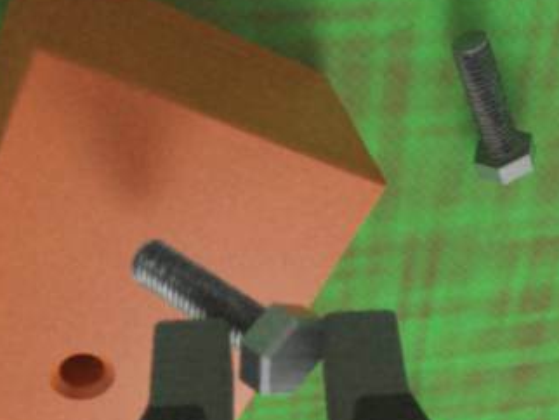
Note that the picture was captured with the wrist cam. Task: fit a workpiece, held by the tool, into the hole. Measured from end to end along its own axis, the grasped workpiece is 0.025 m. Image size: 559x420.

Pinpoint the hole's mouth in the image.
[82, 376]
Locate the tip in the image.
[149, 260]
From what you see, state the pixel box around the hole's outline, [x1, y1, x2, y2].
[58, 359, 105, 393]
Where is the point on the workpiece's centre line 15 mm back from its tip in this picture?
[233, 317]
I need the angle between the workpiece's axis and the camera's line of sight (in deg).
48°
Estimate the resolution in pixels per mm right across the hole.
7.5
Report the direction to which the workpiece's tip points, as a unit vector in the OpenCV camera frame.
[-0.72, -0.46, 0.51]
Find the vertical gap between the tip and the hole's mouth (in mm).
6.0 mm
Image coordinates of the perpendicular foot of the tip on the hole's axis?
[84, 406]
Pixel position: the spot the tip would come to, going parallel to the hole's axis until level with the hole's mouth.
[144, 232]
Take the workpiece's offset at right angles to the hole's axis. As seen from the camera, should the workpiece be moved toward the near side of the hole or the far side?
far
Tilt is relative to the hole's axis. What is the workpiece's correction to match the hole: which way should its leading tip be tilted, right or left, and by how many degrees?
Right, 33 degrees
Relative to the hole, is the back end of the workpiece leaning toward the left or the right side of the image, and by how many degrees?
Toward the right side, 33 degrees
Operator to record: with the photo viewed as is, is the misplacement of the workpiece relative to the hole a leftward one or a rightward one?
Rightward
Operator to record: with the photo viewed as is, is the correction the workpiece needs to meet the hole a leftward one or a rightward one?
Leftward
